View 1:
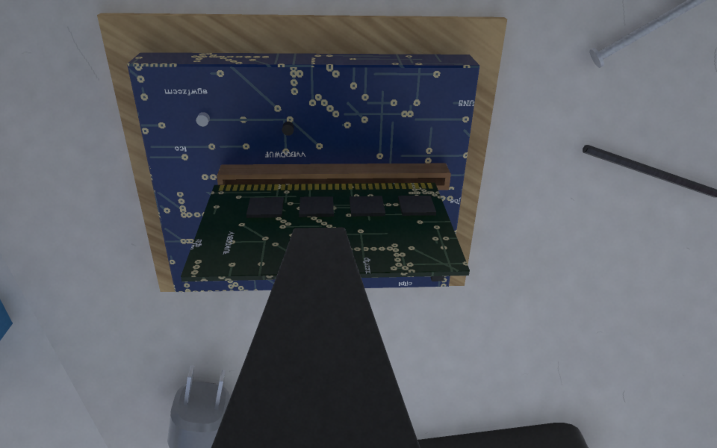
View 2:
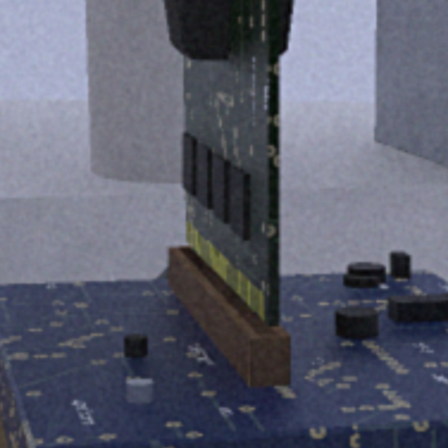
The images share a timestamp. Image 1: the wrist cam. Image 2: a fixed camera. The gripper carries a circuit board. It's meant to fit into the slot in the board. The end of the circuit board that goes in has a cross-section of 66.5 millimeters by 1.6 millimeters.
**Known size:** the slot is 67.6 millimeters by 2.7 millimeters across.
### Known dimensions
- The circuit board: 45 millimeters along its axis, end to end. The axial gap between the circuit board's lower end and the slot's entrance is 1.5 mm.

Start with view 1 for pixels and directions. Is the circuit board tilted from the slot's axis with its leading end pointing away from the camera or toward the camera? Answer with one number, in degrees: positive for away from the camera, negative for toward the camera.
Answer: 0

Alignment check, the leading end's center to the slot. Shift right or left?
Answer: right

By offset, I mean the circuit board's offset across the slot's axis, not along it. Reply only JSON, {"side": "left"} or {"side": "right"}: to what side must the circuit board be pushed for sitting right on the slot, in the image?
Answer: {"side": "right"}

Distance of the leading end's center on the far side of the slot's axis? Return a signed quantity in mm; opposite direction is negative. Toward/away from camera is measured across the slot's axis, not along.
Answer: 0.2

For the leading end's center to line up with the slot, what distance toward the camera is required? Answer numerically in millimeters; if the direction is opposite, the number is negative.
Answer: 0.2
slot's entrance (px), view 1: (335, 182)
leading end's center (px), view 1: (326, 185)
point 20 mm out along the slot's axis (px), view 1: (336, 216)
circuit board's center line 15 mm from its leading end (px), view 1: (326, 211)
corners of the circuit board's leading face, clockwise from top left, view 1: (218, 184), (431, 182), (430, 186), (219, 189)
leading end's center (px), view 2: (227, 279)
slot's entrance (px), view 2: (222, 286)
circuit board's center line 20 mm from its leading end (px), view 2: (226, 150)
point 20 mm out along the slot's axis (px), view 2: (220, 158)
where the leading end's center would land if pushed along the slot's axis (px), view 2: (227, 289)
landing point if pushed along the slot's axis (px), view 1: (326, 183)

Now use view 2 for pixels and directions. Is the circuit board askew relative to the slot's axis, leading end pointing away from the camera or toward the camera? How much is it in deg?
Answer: 0°

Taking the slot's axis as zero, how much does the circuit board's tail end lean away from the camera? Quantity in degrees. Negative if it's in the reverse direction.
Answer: 0
